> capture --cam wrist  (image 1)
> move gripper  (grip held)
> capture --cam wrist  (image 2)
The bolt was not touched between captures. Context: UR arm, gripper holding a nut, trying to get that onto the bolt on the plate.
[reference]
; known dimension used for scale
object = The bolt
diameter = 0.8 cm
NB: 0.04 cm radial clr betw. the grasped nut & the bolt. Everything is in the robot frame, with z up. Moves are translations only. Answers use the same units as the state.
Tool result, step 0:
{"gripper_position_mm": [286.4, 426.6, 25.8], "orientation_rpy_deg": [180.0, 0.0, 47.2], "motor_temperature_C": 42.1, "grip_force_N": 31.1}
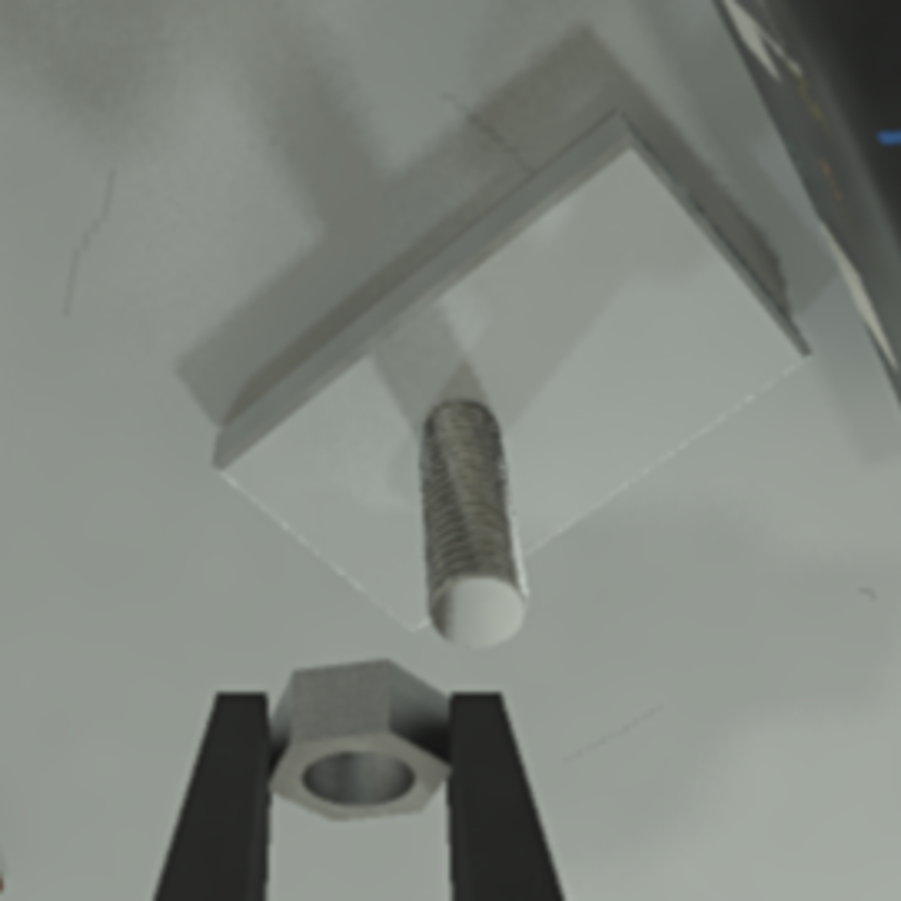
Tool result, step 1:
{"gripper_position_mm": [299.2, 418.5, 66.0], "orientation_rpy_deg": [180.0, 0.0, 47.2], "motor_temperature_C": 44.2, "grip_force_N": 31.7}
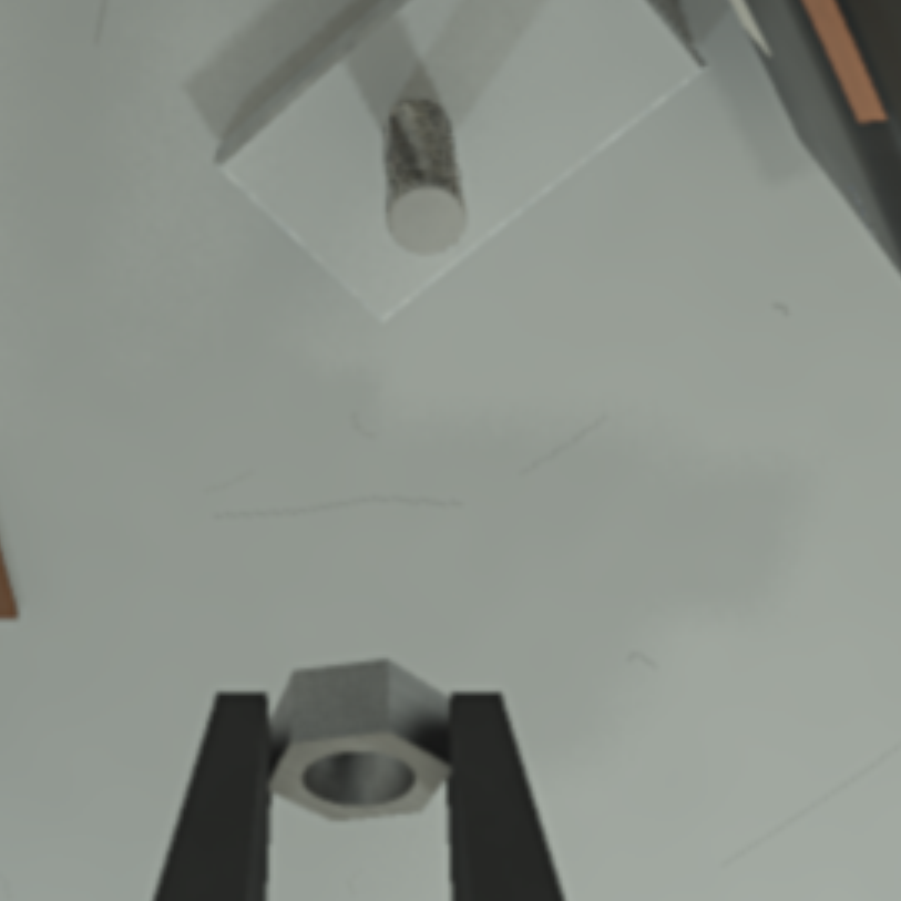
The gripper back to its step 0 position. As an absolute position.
[286.4, 426.6, 25.8]
